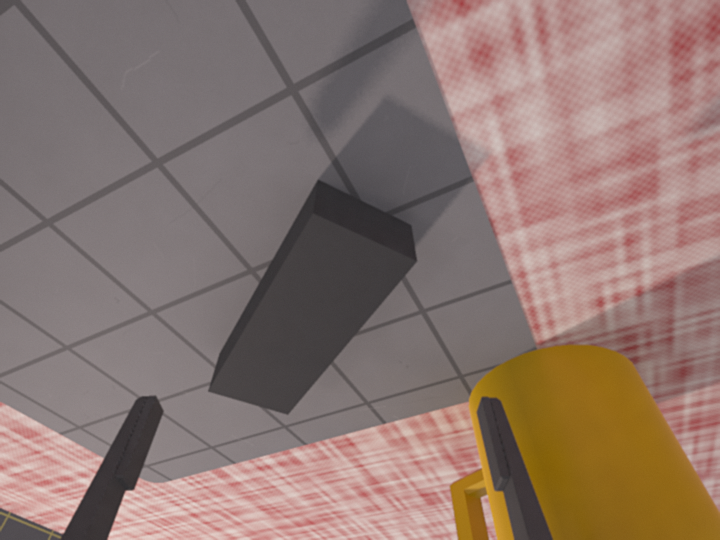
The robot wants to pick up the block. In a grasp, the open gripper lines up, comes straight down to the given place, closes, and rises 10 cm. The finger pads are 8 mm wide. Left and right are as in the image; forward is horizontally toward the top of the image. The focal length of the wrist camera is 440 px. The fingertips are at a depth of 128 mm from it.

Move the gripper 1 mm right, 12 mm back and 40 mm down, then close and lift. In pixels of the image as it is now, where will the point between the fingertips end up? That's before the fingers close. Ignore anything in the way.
(330, 327)

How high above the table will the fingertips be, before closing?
8 mm

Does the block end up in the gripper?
Yes.
